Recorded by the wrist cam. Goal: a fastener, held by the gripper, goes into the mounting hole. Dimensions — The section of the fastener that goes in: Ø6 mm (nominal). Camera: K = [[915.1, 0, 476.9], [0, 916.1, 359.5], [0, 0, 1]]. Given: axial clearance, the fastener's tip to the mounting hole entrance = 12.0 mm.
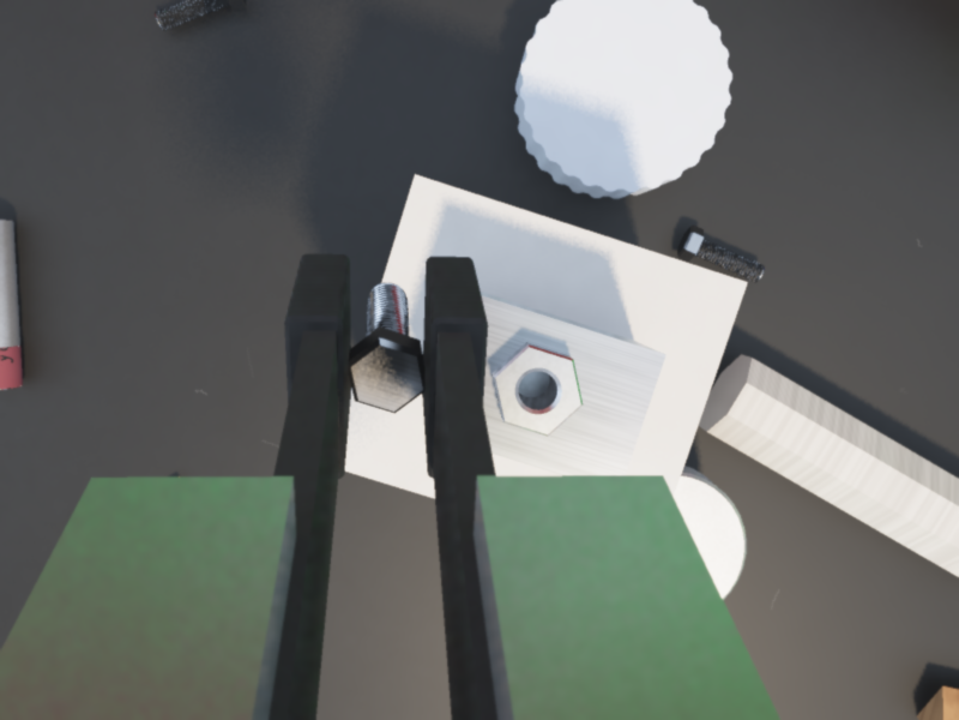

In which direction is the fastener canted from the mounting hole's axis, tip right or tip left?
left
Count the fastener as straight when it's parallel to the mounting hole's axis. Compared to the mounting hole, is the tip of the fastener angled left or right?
Left.
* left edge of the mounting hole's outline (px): (518, 391)
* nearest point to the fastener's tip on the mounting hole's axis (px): (544, 402)
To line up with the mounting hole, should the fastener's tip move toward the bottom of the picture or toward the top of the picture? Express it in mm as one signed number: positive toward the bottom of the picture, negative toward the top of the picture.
15.4
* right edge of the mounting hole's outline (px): (558, 391)
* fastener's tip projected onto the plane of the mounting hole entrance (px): (394, 297)
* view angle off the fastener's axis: 22°
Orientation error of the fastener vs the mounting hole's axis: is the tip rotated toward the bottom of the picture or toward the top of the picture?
up
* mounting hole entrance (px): (538, 391)
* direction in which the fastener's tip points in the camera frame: [-0.08, -0.44, 0.89]
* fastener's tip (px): (387, 300)
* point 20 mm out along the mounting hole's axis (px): (549, 410)
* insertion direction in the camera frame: [-0.02, -0.10, 0.99]
